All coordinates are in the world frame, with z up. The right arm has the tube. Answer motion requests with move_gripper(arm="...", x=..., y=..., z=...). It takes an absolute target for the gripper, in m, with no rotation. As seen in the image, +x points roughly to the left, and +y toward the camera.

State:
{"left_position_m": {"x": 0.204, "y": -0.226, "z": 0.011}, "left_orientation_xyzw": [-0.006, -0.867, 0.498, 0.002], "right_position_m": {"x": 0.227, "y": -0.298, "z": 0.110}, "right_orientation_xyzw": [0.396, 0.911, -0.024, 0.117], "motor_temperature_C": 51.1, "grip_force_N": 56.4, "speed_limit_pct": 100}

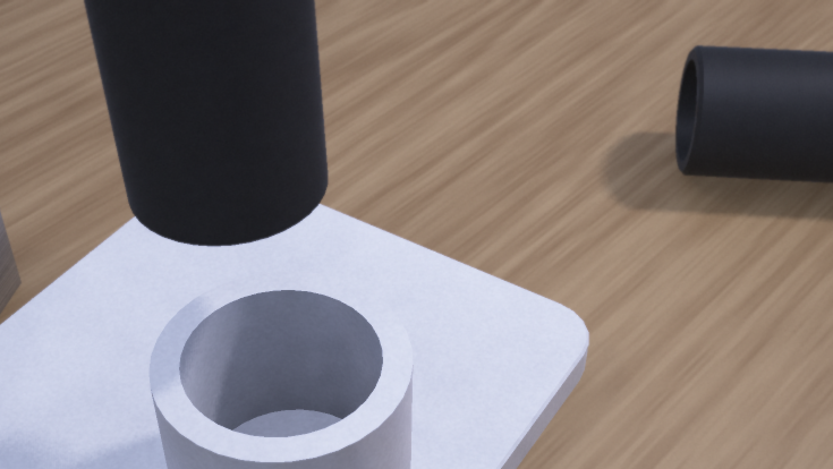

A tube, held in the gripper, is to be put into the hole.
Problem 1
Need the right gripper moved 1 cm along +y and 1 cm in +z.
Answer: move_gripper(arm="right", x=0.227, y=-0.288, z=0.120)
